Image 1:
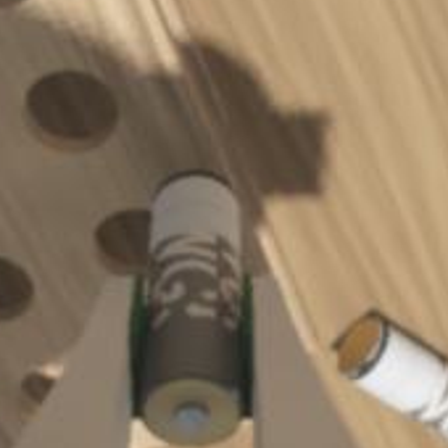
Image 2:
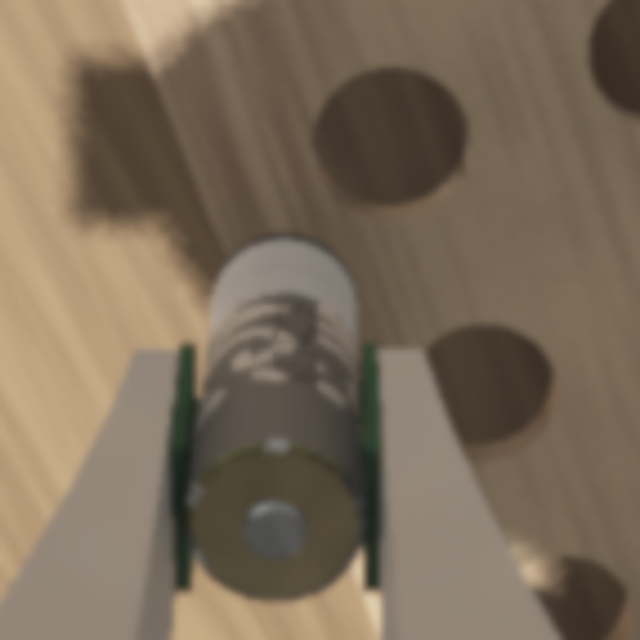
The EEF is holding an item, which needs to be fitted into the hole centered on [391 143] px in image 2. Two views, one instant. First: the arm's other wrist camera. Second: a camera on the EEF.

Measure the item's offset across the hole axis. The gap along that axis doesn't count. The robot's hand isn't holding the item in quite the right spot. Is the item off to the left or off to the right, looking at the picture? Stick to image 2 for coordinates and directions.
It's off to the left.

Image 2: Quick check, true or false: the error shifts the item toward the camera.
False
